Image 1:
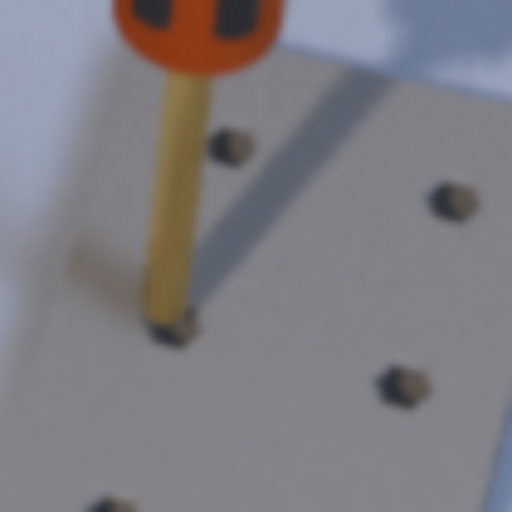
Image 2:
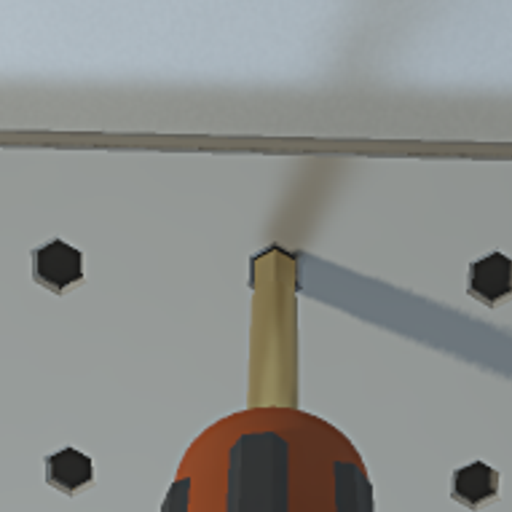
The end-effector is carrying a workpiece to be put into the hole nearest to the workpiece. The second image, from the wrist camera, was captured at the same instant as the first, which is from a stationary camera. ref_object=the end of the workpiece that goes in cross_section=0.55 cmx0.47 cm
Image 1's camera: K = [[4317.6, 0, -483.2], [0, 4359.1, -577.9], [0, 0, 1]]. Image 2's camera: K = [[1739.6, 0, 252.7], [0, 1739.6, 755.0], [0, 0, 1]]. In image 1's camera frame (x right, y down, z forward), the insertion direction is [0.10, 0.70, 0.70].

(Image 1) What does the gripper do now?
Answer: Tilt the workpiece's back end 4° to the left, pivoting on its tip. Shift the workpiece 1.1 mm to the right. Then push it straight in.
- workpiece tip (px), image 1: (163, 308)
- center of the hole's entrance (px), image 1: (172, 323)
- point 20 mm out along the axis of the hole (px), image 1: (173, 225)
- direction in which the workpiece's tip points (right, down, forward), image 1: [0.04, 0.72, 0.69]
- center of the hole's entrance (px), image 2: (276, 272)
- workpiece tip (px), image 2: (274, 270)
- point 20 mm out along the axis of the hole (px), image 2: (266, 331)
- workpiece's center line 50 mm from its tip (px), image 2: (272, 468)
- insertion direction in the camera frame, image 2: [0.06, -0.56, 0.82]
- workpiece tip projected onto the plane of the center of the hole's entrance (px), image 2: (275, 263)
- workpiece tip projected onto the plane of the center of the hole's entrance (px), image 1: (163, 320)

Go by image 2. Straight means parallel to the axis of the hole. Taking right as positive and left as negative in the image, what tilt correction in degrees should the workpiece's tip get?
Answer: 3°

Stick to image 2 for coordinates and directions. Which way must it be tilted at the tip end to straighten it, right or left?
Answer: right
